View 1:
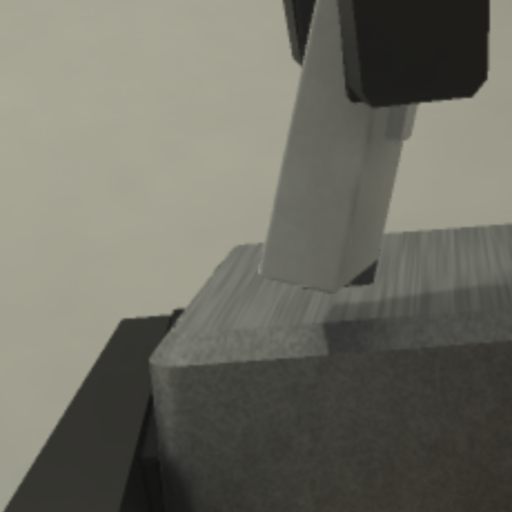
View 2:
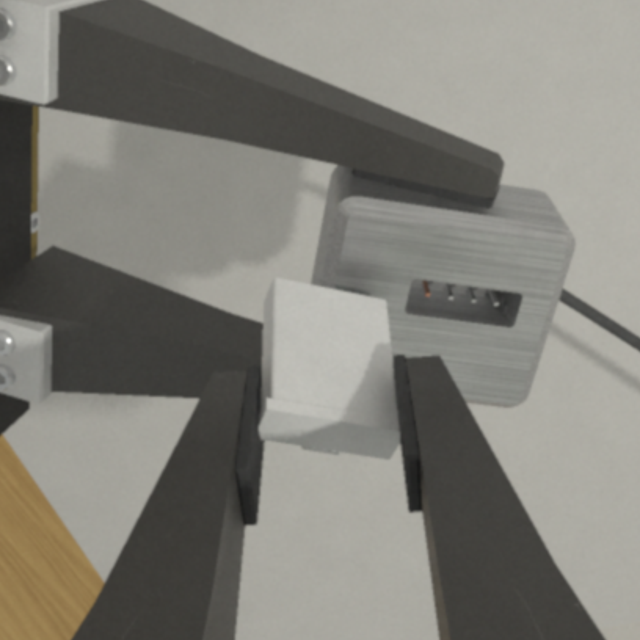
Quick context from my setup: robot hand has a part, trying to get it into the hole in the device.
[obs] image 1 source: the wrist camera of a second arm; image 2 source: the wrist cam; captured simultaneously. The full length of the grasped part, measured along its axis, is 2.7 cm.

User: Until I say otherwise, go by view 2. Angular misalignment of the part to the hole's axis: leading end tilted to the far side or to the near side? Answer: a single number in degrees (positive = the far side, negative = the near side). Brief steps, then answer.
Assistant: Leading end at [325, 301]
20 mm back along its center line: [328, 395]
If it were straight, that would be at [329, 366]
The difference has a component of 31.8 px to the far side
At about 5.58 px/mm, that's 31.8 / 5.58 = 5.7 mm
Its back end leans asin(5.7 / 20) = 17° that way, so its leading end points to the near side
Answer: -17
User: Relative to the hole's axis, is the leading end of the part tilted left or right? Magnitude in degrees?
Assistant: 3 deg right
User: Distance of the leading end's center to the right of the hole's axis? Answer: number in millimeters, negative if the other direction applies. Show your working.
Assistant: Leading end at [325, 301], hole at [463, 303]
Gap along the axis ≈ 5.3 mm
Pushed straight in, it lands at [324, 286]
Its miss has a component of 133.3 px left
Scale that way ≈ 5.72 px/mm
Offset = 133.3 / 5.72 = 23.3 mm
Answer: -23.3
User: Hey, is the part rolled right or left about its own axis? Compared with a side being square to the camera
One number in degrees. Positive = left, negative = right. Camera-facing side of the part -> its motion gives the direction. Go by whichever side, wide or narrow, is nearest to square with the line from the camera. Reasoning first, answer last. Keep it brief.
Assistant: Across its leading end, its midline runs from [268, 289] to [380, 312]
Square to the camera, that would run from [266, 303] to [384, 298]
So it's rolled about 19° right
Answer: -19
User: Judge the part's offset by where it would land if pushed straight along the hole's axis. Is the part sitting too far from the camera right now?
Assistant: No
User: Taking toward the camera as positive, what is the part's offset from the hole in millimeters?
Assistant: 8.8 mm
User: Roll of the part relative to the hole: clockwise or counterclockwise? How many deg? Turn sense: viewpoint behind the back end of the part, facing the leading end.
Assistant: 8 deg clockwise
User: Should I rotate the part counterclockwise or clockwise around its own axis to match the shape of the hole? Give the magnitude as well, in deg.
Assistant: 8 deg counterclockwise
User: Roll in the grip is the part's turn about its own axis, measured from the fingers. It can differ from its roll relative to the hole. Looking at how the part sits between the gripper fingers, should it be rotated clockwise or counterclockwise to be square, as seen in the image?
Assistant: Counterclockwise
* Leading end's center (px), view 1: [322, 268]
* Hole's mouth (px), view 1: [344, 264]
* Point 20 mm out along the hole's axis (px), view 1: [328, 77]
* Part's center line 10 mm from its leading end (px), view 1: [346, 156]
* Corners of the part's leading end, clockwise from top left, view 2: [273, 275], [387, 299], [373, 325], [262, 303]
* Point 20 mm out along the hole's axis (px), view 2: [484, 365]
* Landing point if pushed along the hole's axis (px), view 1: [327, 327]
